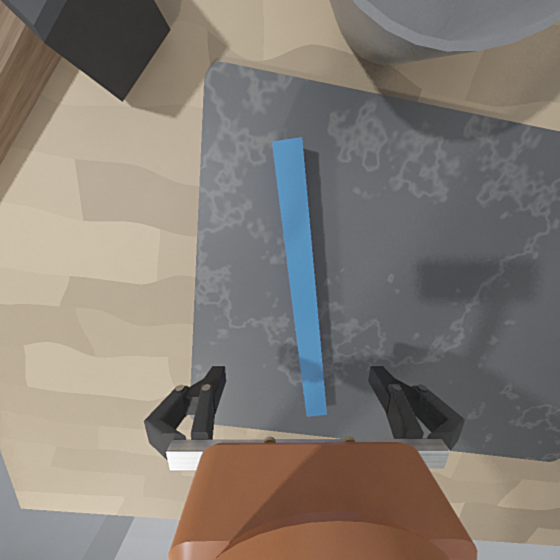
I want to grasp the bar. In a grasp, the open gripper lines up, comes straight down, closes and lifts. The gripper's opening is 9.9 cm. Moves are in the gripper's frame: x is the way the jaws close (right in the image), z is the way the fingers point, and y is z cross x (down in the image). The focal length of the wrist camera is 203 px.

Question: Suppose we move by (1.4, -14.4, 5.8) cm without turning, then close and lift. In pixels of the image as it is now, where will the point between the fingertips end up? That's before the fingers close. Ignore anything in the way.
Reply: (314, 162)

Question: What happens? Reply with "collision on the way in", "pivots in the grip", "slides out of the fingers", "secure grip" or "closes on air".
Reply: secure grip

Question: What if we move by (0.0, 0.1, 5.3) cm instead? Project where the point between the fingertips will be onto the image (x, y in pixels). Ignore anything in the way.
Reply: (292, 333)

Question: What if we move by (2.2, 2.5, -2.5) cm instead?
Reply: (337, 438)

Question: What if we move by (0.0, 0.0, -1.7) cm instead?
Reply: (300, 394)

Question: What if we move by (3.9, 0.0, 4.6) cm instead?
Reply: (335, 337)

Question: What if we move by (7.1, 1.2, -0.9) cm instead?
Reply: (405, 398)

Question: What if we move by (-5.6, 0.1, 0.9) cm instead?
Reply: (220, 366)

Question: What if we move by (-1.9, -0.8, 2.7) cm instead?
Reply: (271, 341)

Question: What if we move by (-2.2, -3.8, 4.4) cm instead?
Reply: (268, 298)
